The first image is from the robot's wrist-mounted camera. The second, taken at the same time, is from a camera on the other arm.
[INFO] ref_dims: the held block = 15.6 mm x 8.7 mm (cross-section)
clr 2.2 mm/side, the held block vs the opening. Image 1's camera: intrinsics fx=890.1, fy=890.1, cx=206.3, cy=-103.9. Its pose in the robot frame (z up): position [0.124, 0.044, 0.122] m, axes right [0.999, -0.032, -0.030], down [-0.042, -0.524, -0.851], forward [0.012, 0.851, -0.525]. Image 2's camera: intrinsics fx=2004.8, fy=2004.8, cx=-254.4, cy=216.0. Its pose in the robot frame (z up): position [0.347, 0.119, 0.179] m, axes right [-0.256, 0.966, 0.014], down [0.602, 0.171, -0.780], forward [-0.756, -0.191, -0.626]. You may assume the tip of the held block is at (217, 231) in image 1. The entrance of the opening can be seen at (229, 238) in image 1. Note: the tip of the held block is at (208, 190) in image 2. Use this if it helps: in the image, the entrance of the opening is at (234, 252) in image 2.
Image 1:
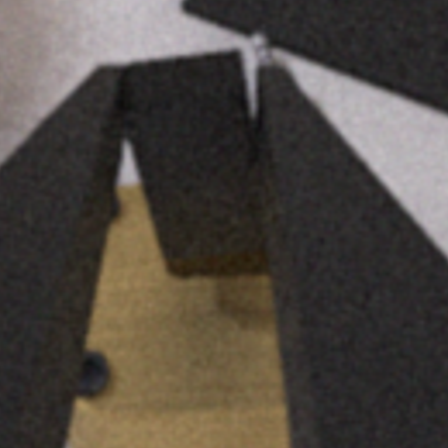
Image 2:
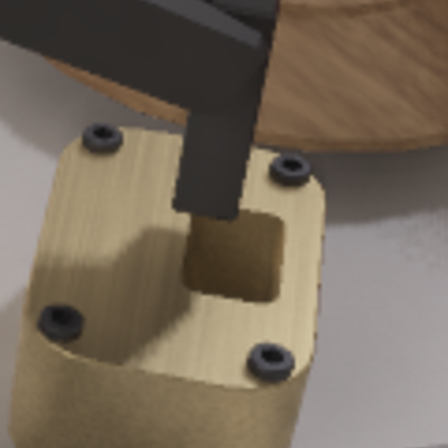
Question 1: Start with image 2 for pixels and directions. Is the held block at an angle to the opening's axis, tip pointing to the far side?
No
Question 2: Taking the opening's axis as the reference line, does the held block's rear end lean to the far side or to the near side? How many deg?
Far side, 7 degrees
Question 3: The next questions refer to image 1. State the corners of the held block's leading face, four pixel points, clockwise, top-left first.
(168, 214), (265, 204), (268, 248), (166, 259)
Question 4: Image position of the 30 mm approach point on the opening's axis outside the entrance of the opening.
(225, 93)
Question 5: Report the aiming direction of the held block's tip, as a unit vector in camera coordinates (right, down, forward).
[0.16, 0.84, 0.53]
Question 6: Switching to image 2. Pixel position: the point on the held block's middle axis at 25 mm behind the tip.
(240, 22)
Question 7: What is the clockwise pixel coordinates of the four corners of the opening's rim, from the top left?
(192, 200), (287, 216), (278, 307), (178, 289)
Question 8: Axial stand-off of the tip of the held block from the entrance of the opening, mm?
8.2 mm
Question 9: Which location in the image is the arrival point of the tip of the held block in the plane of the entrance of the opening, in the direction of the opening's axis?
(199, 237)
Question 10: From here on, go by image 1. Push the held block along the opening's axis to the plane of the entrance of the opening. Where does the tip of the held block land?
(218, 267)
